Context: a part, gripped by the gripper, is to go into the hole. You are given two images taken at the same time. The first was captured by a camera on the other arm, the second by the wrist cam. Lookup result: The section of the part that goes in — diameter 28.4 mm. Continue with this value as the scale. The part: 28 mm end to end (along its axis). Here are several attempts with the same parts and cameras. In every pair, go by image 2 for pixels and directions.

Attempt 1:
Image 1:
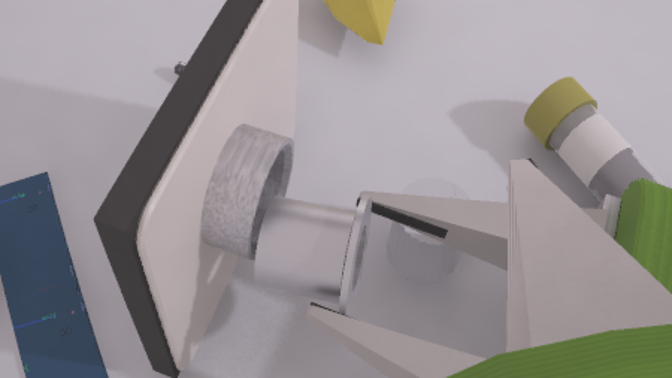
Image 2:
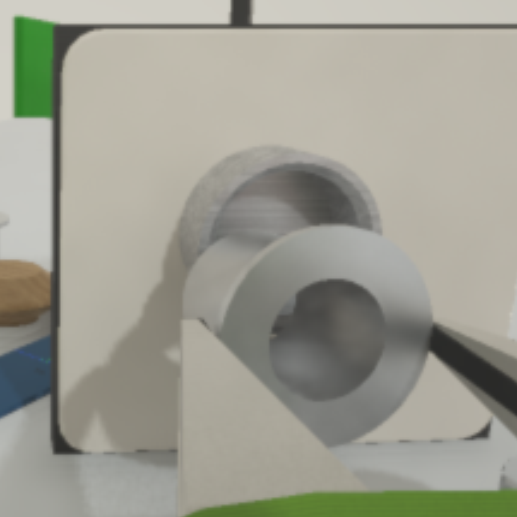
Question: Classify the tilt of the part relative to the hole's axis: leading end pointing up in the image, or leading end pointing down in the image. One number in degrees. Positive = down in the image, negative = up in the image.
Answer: +4
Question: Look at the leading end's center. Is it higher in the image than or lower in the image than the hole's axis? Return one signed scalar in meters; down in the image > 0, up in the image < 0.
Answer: +0.0102
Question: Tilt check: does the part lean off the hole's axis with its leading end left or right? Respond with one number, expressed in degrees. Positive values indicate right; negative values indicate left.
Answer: -6
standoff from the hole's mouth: 0.0019 m

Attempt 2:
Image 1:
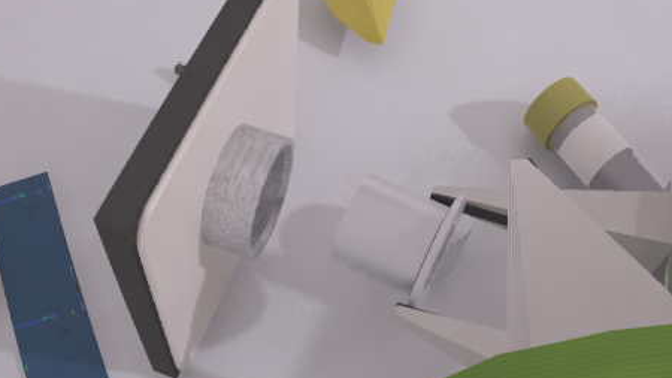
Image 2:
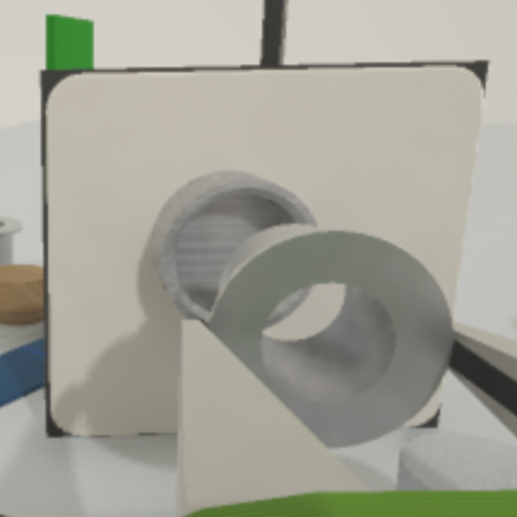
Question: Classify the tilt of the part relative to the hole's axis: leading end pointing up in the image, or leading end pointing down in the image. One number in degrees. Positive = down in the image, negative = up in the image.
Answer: +1
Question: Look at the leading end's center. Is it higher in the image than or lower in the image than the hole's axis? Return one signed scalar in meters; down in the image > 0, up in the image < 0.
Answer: 0.0000
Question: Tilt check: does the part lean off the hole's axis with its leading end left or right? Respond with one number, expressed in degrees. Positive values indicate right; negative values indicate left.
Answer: +9
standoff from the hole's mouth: 0.0244 m

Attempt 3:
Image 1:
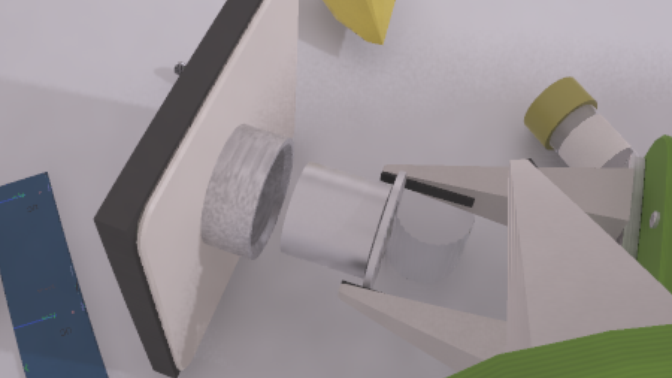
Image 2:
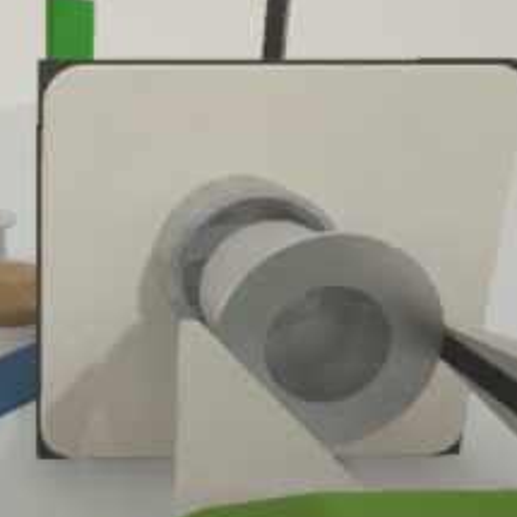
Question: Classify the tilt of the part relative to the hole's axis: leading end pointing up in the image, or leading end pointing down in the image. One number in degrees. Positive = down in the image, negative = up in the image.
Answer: 0
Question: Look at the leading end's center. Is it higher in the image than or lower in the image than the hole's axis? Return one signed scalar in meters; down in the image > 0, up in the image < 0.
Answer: 0.0000
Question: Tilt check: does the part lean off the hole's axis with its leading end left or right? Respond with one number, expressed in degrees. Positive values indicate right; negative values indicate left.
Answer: 0
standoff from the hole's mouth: 0.0078 m

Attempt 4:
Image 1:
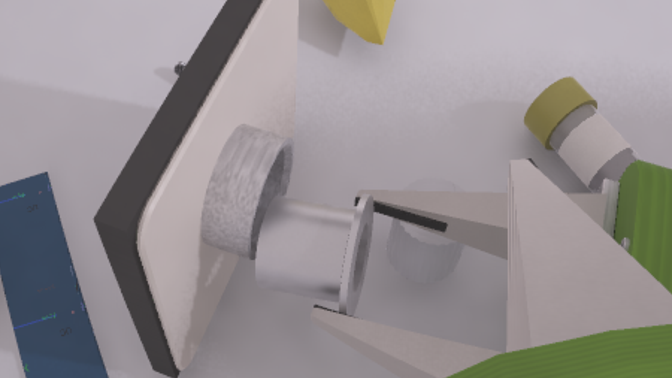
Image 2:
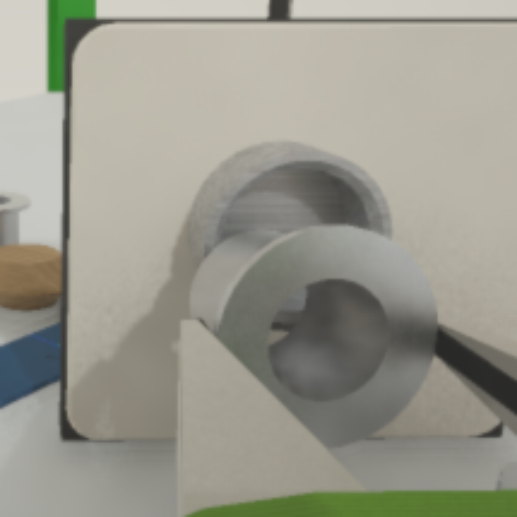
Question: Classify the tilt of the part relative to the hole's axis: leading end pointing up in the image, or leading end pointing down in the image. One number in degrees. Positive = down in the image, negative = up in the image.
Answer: +6
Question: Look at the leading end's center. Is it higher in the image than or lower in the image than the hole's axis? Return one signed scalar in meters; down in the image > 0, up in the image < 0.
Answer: +0.0107
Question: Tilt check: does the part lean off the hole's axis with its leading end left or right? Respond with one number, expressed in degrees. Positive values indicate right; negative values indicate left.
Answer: -5
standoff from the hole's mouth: 0.0023 m

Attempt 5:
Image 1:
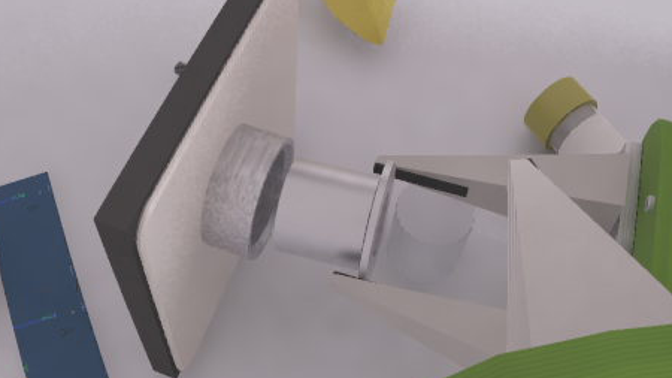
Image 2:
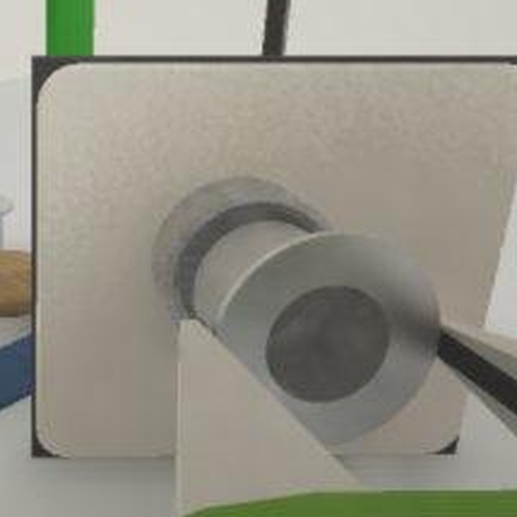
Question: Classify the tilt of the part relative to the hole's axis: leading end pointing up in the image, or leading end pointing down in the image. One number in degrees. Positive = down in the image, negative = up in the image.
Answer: +3
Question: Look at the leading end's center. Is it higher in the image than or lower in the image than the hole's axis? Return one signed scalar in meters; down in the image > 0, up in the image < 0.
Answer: -0.0004
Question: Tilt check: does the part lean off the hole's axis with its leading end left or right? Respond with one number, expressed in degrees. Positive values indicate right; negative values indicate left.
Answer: -3
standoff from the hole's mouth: 0.0051 m
